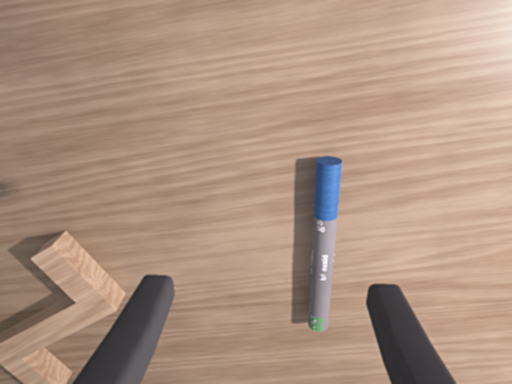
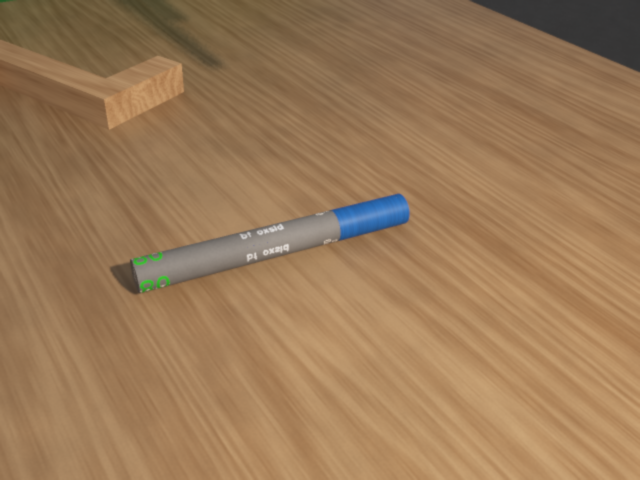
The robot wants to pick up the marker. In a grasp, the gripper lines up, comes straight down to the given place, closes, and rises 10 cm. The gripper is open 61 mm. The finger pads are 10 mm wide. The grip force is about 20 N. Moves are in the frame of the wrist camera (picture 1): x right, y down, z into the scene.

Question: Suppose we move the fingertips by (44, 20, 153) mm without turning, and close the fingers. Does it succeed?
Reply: No.
